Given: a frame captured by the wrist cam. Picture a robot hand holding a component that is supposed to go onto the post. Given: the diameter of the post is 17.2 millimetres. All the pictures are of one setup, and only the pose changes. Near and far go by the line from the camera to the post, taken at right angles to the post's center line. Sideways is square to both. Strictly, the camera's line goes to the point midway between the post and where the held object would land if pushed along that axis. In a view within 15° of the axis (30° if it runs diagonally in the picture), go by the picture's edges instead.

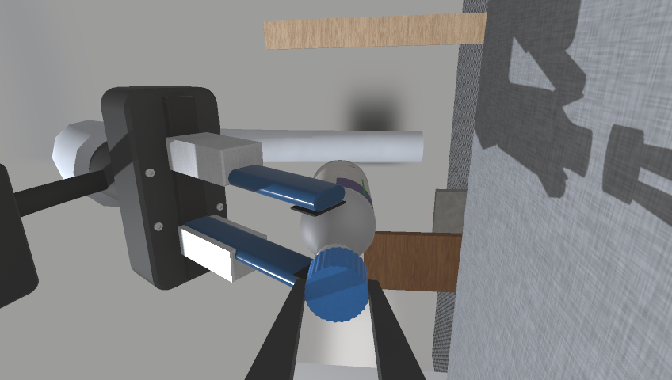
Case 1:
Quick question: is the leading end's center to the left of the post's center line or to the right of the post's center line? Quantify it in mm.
Right, 1 mm
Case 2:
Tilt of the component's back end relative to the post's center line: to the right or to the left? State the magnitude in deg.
Left, 1 degree

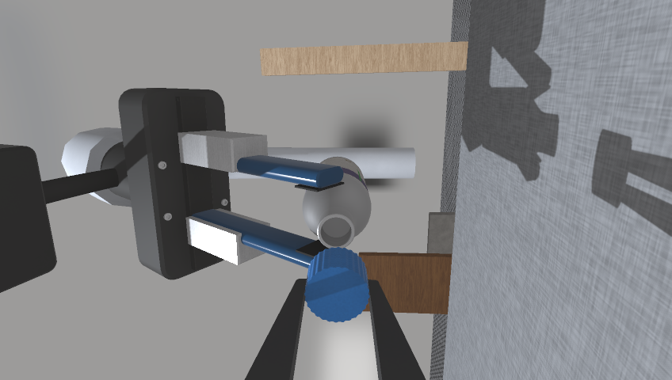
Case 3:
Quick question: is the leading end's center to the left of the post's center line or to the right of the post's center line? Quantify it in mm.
Right, 1 mm
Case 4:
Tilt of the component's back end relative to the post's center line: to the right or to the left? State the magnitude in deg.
0 degrees

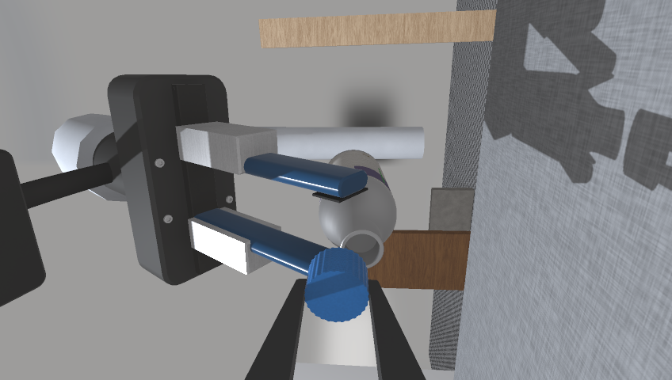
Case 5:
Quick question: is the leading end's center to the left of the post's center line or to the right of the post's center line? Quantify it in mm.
Left, 10 mm
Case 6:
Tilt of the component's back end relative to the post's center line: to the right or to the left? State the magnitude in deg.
Left, 2 degrees

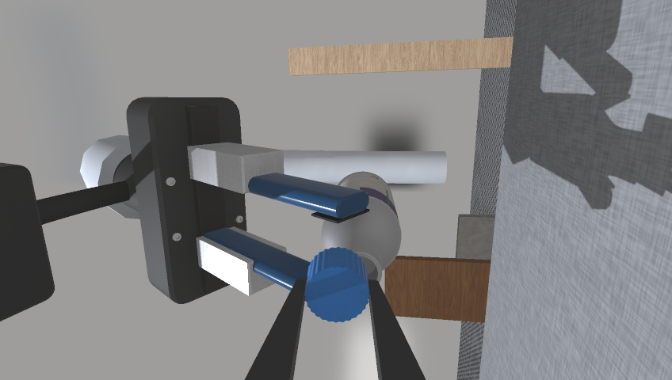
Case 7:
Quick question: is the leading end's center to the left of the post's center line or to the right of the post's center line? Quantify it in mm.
Left, 8 mm
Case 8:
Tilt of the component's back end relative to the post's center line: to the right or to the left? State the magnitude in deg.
Right, 5 degrees

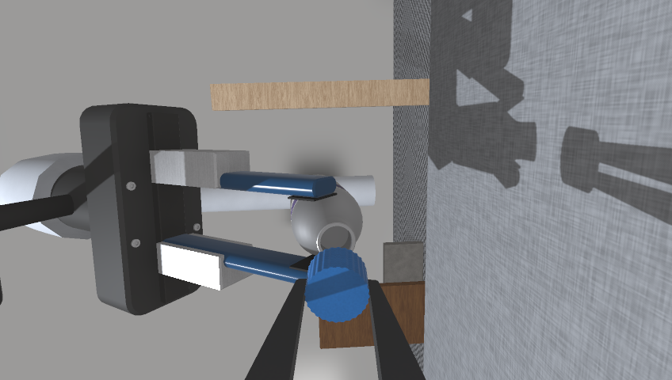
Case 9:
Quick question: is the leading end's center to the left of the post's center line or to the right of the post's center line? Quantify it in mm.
Left, 4 mm
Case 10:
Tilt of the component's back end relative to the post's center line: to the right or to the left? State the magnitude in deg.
Left, 11 degrees

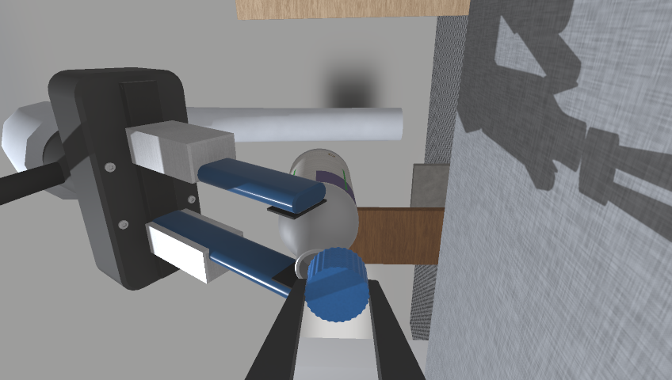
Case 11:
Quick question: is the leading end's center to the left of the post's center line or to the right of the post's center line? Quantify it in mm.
Right, 7 mm
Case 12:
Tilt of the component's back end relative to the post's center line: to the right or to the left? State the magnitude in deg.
Left, 3 degrees

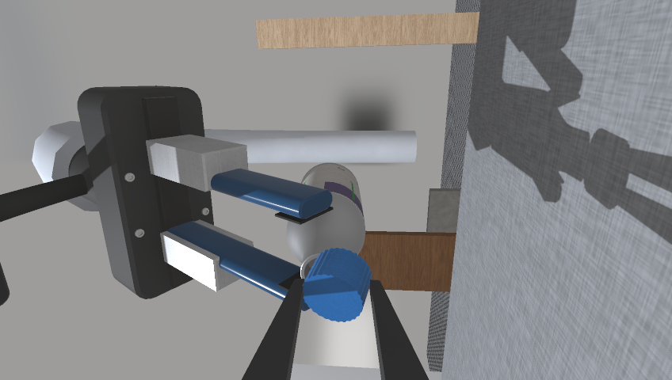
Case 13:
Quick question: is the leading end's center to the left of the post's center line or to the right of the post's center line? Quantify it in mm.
Right, 8 mm
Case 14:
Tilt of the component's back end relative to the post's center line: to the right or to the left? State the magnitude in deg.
Left, 16 degrees

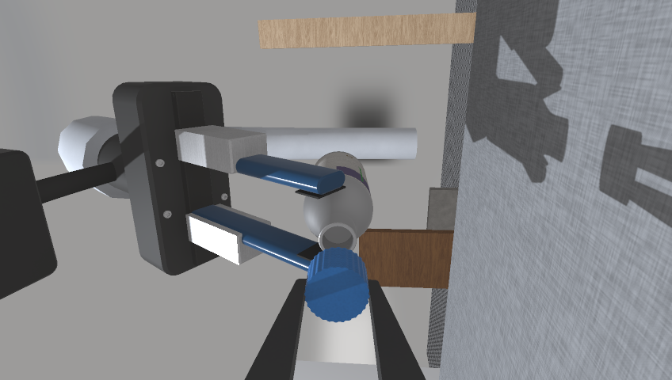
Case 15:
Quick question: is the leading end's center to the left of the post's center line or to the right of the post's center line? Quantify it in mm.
0 mm
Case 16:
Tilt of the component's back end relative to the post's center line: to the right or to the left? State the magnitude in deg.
0 degrees
